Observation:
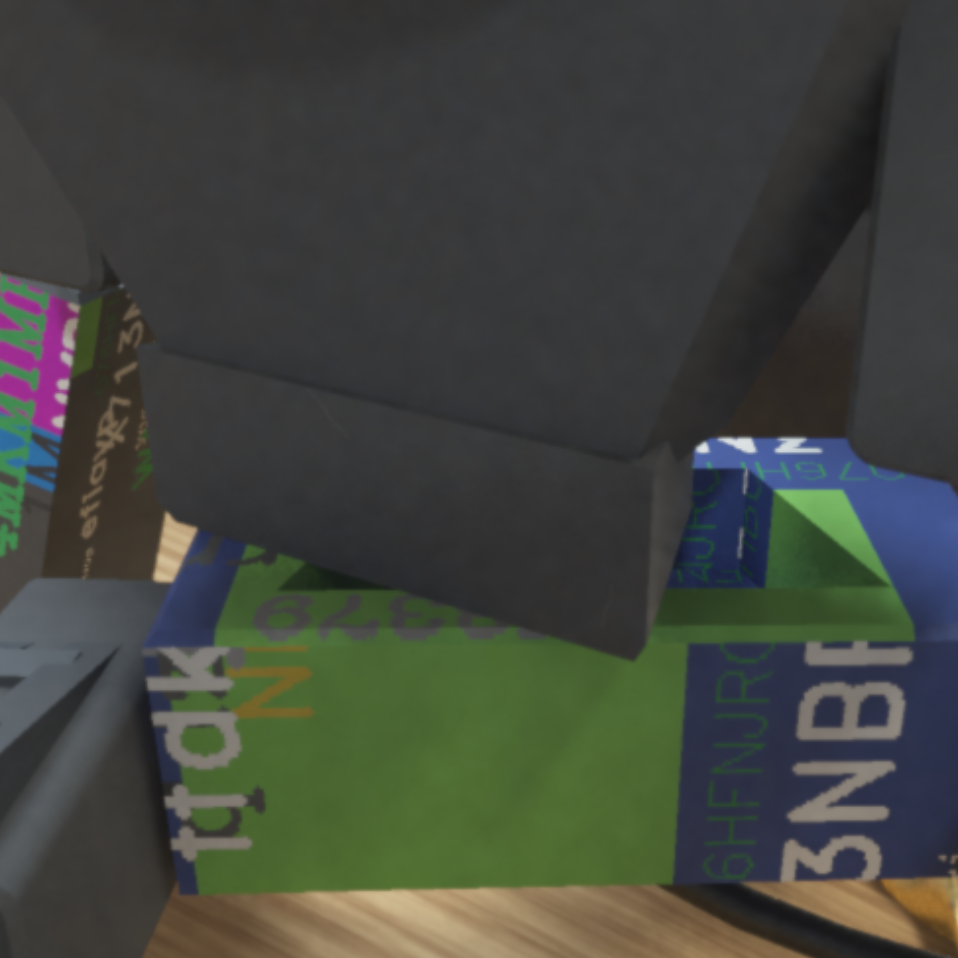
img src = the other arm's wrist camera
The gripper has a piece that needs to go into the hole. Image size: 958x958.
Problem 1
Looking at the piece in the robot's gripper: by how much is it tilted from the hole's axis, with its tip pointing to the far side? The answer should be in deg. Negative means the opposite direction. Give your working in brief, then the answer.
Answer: If it were straight, the piece would be seen about 64° from end-on
It's seen about 64° from end-on
Its back end leans 64 - 64 = 0°
So: 0
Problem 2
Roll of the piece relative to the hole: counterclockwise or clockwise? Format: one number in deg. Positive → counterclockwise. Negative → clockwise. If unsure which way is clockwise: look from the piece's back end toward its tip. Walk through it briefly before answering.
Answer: Across its tip, its midline runs from [268, 481] to [688, 598]
Matched to the hole, that would run from [207, 536] to [711, 534]
So it's rolled about 33° clockwise
So: -33
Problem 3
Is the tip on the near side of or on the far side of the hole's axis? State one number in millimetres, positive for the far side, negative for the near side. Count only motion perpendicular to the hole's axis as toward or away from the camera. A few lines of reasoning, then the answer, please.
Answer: Tip at [463, 535], hole at [582, 523]
Gap along the axis ≈ 0.2 mm
Pushed straight in, it lands at [463, 538]
Its miss has a component of 15.0 px to the near side
Scale that way ≈ 7.62 px/mm
Offset = 15.0 / 7.62 = 2.0 mm
So: -2.0
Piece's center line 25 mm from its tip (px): [451, 60]
